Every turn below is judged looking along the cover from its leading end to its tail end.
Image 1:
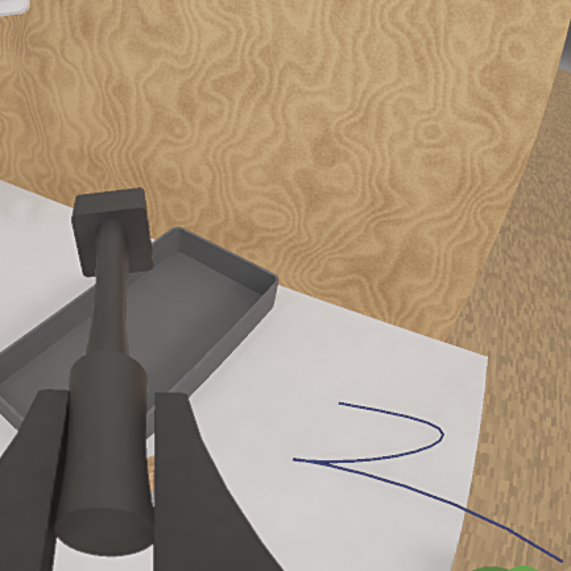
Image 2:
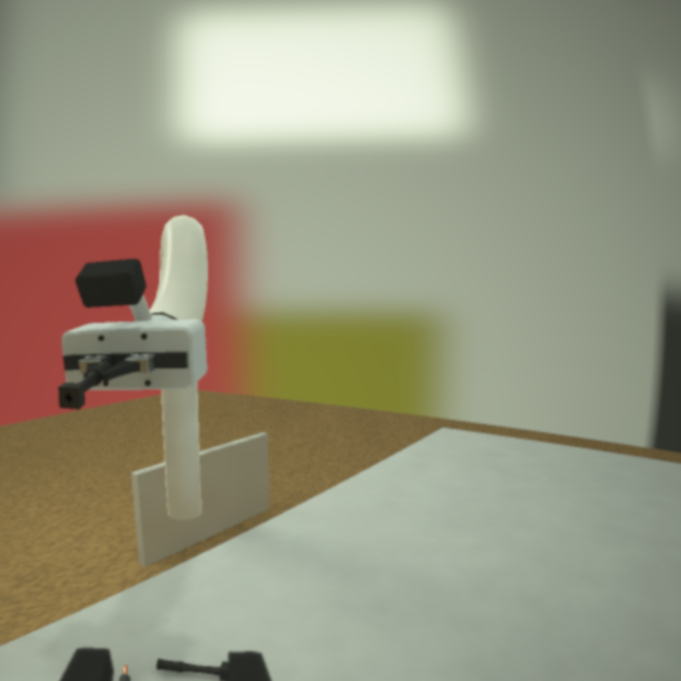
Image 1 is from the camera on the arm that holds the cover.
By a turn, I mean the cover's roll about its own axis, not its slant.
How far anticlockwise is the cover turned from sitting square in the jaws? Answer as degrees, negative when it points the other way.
-6
